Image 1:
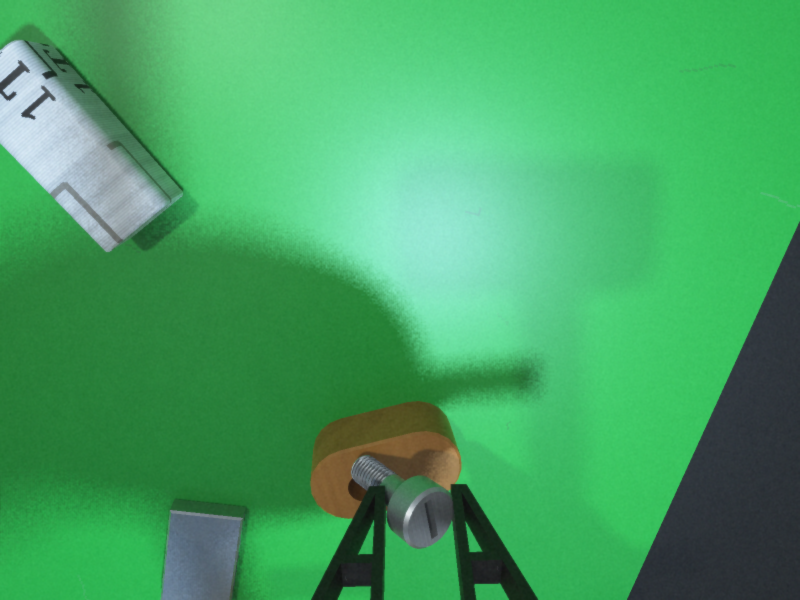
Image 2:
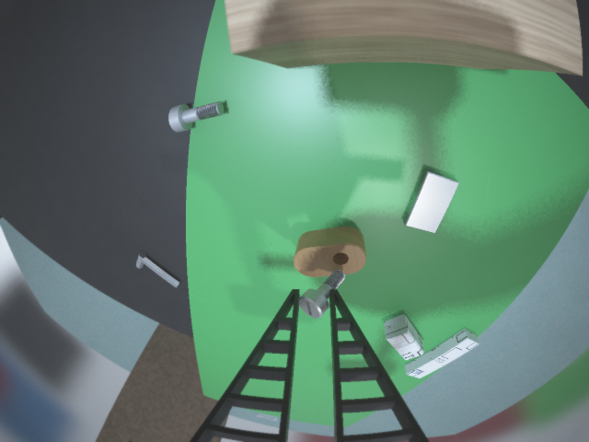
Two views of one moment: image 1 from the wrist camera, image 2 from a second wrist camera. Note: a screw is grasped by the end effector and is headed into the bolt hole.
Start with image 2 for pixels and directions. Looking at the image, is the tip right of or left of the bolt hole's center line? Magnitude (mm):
left, 0.4 mm
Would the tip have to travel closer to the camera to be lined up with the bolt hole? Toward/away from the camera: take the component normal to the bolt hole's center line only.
yes
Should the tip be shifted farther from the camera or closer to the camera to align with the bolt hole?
closer
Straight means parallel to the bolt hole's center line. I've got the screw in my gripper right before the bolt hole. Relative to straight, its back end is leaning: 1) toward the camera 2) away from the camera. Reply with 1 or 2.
2
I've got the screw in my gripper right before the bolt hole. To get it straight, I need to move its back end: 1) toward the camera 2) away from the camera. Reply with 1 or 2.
1
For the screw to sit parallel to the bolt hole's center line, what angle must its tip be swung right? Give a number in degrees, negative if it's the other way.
-31
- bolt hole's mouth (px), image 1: [364, 487]
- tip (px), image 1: [362, 468]
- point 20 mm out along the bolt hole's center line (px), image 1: [366, 535]
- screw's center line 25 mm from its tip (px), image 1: [418, 509]
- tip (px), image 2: [339, 274]
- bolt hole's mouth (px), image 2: [340, 258]
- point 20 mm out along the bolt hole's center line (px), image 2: [340, 283]
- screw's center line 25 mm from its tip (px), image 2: [314, 302]
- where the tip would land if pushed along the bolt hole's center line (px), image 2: [339, 270]
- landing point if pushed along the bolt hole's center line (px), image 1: [362, 460]
